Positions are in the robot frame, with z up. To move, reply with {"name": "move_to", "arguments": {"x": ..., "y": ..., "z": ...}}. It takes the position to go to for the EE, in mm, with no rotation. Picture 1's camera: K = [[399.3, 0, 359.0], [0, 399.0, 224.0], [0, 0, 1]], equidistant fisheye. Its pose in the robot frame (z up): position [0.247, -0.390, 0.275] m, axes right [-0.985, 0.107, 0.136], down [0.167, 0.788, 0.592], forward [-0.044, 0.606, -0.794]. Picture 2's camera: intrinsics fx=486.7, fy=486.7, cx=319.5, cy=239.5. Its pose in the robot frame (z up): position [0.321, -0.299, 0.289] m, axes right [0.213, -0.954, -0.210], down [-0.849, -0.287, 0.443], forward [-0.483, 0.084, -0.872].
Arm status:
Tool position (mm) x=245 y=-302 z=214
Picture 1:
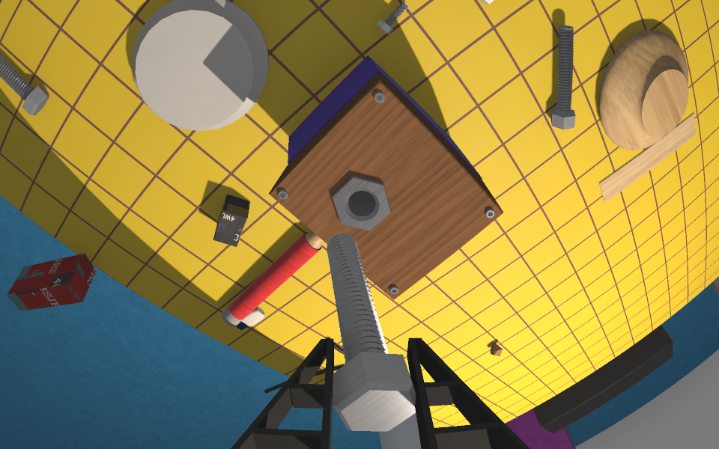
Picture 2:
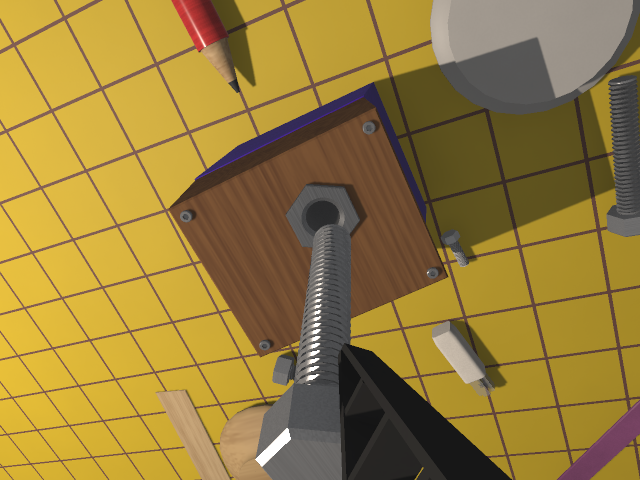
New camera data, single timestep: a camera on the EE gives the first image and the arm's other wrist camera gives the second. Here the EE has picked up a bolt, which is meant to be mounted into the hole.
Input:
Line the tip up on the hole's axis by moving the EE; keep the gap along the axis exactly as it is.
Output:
{"name": "move_to", "arguments": {"x": 239, "y": -301, "z": 215}}
